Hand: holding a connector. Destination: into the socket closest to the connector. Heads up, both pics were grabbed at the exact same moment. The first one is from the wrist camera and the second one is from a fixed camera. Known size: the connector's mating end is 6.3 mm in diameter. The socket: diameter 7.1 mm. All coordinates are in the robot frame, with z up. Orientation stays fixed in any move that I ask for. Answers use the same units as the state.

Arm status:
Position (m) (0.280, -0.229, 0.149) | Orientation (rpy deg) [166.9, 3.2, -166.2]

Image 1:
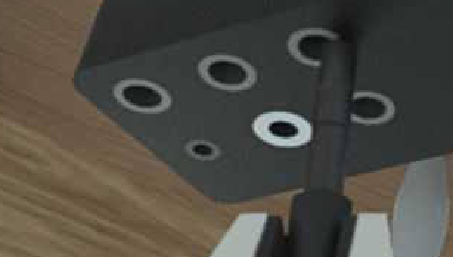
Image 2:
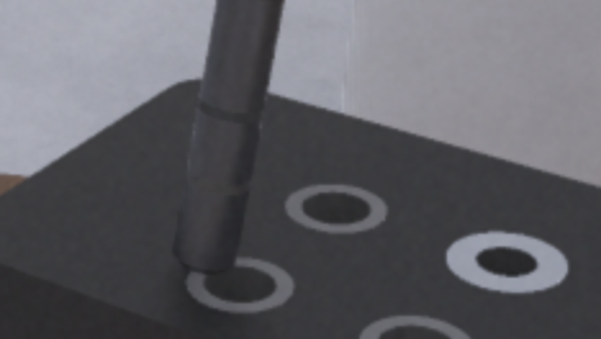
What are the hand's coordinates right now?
(0.280, -0.229, 0.149)
